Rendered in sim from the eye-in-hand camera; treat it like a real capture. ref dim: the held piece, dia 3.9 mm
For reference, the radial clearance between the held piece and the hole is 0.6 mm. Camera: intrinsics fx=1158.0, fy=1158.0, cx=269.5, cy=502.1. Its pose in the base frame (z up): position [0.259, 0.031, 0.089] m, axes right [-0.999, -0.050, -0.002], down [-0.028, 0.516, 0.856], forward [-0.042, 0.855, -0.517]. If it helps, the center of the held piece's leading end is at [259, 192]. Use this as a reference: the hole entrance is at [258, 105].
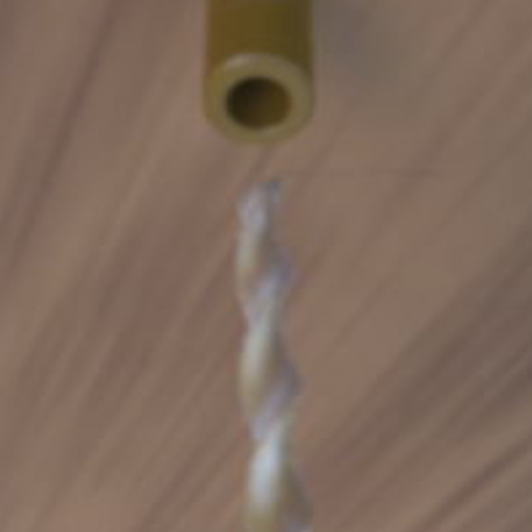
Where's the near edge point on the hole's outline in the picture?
[258, 78]
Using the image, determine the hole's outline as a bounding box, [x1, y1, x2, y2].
[225, 78, 291, 131]
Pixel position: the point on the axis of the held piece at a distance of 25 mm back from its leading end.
[276, 471]
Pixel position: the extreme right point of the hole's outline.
[291, 105]
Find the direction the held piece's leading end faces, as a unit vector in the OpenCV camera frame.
[-0.04, -0.81, 0.59]
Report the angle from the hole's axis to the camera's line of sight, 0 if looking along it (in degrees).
40°
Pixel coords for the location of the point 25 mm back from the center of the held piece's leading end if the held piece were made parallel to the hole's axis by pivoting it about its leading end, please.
[256, 492]
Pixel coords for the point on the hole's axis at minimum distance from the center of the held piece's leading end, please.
[256, 207]
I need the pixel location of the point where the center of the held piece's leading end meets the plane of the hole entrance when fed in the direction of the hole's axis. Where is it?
[260, 89]
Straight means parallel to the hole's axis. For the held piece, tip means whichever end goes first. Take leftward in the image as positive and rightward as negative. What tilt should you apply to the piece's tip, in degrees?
-3°
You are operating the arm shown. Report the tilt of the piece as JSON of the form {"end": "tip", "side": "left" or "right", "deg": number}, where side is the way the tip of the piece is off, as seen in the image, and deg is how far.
{"end": "tip", "side": "left", "deg": 3}
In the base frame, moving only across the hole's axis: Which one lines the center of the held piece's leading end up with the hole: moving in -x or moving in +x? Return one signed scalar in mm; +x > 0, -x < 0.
0.1
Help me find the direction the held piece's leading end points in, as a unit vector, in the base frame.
[0.04, 0.09, -1.00]
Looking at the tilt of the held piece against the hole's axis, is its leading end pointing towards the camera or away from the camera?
Away
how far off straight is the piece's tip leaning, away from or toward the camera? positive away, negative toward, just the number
+5°
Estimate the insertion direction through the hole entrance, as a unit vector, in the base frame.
[0.00, 0.00, -1.00]
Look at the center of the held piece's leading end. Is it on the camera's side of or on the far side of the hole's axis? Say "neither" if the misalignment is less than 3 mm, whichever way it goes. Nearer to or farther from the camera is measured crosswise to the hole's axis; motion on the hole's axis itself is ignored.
neither
